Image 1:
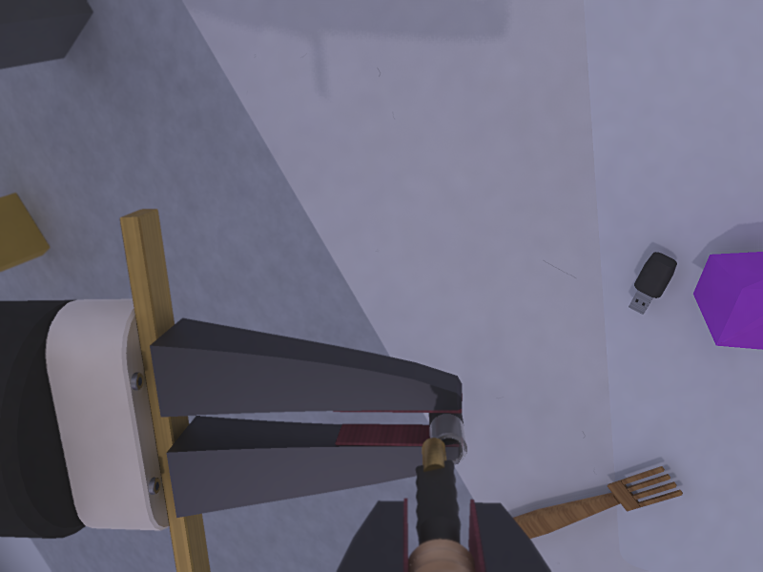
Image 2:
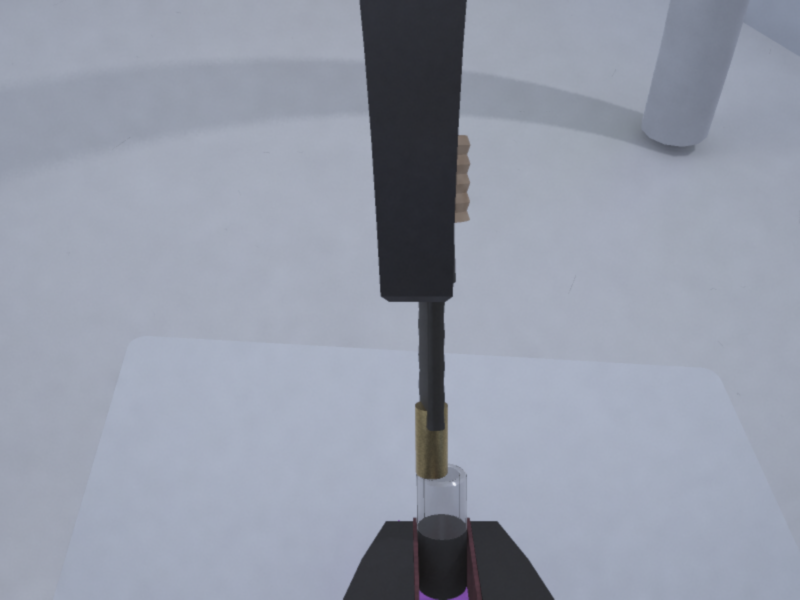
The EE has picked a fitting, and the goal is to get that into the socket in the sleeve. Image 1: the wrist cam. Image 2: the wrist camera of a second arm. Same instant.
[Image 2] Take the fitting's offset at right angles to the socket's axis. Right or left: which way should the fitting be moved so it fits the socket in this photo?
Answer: right
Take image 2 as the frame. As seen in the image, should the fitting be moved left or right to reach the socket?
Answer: Right
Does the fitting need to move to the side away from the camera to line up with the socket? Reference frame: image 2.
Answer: Yes
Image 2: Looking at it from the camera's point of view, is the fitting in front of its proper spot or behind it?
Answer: front
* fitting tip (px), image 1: [433, 447]
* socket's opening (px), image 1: [449, 449]
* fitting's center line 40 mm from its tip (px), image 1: [439, 546]
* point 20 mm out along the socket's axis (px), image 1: [453, 492]
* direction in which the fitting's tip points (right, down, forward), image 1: [0.04, -0.27, 0.96]
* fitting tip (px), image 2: [431, 472]
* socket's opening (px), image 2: [441, 473]
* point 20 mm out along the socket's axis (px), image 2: [440, 373]
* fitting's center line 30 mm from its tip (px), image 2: [431, 315]
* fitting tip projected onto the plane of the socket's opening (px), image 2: [431, 483]
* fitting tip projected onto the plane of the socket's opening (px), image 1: [433, 443]
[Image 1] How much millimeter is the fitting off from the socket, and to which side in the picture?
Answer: 4.0 mm to the left
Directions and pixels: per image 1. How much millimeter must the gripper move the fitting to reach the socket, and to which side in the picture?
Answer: 4.0 mm to the right
